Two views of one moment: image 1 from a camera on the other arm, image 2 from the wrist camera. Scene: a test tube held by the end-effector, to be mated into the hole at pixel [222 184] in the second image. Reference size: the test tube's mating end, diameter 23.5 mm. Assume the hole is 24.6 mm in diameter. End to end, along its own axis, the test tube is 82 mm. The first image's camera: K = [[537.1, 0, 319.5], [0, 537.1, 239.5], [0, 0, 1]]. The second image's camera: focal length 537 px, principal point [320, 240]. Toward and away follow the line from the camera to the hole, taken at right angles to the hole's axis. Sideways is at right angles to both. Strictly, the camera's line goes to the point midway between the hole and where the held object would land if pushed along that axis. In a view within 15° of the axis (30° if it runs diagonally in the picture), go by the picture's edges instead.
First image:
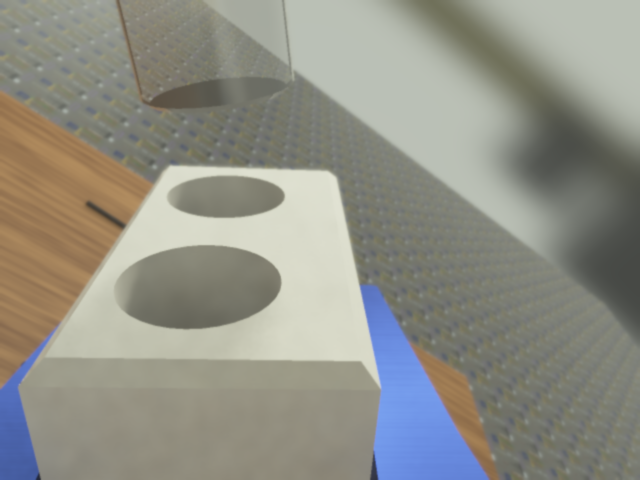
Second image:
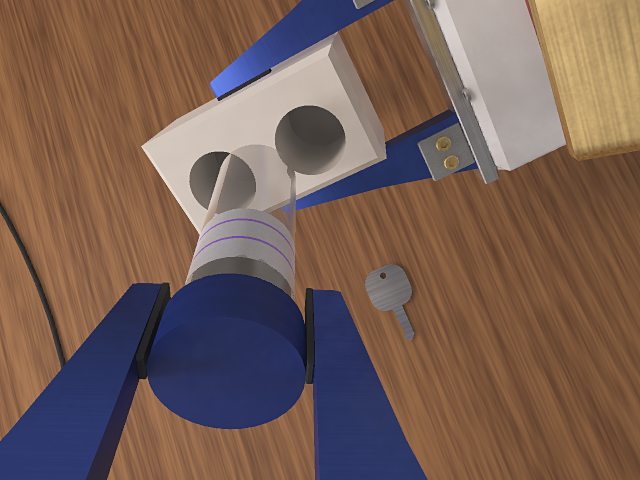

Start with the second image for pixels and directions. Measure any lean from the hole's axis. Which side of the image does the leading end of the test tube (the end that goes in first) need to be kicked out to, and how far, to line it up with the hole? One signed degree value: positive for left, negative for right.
-8°

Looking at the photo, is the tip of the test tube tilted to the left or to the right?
To the left.

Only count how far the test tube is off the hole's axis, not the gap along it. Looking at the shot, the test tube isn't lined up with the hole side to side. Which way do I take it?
Left

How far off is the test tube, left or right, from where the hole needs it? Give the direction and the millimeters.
8.9 mm right

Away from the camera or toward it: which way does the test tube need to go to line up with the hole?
away

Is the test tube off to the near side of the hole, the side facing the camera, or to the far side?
near
